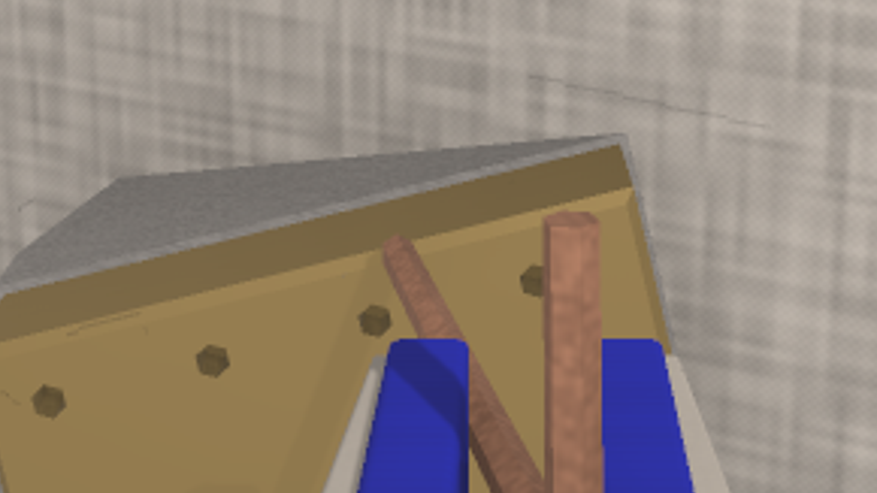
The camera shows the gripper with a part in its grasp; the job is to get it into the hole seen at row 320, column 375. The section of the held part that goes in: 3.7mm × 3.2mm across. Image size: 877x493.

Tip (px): (396, 250)
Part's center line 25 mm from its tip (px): (442, 340)
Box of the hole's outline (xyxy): [358, 304, 391, 337]
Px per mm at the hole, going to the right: 9.1
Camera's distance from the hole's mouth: 16.7 cm
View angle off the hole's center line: 27.0 degrees
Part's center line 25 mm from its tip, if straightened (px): (383, 372)
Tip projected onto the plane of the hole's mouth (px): (397, 241)

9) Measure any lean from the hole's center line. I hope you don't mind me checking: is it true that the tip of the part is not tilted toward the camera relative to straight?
Yes

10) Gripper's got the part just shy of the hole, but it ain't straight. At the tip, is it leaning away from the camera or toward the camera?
Away

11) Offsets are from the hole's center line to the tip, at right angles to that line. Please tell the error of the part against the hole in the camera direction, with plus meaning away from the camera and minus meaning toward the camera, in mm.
-9.1 mm

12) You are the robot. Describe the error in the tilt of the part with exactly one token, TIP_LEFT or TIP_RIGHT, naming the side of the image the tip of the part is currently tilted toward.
TIP_LEFT

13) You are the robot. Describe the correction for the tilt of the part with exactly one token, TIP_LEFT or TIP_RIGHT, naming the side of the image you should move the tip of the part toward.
TIP_RIGHT
